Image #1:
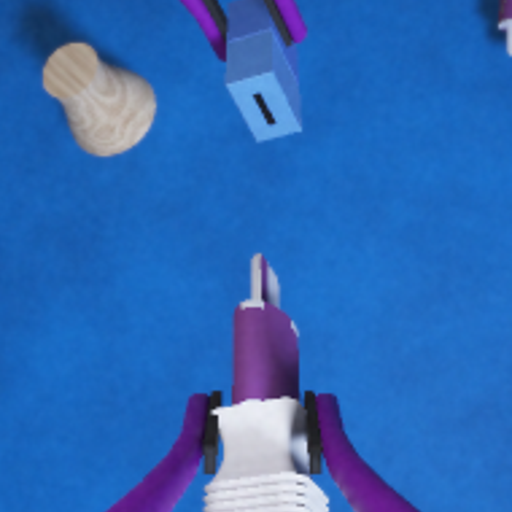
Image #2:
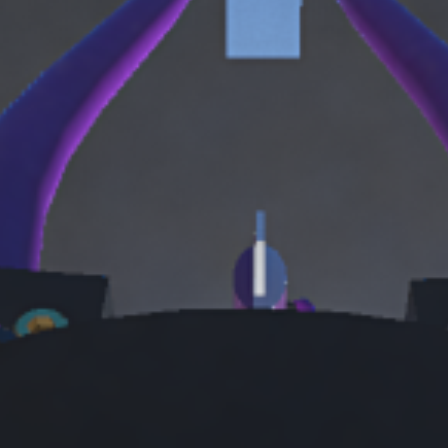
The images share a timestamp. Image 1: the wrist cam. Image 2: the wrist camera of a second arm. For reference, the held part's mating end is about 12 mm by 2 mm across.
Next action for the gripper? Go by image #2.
It's lined up and straight, so guide it straight in.
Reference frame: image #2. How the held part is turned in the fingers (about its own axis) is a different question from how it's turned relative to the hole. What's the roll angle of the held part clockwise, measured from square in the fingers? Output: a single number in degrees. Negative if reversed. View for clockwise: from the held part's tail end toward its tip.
-20
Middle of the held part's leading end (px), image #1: [265, 266]
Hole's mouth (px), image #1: [264, 109]
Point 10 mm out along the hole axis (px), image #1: [264, 136]
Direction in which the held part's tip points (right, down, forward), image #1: [0.02, -0.80, 0.60]
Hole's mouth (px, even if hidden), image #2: [263, 27]
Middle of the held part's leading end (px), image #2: [260, 225]
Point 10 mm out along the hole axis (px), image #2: [262, 71]
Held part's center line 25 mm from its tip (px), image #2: [259, 302]
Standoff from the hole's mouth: 51.0 mm
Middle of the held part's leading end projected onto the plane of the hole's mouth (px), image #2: [262, 28]
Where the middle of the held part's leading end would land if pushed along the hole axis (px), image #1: [264, 109]
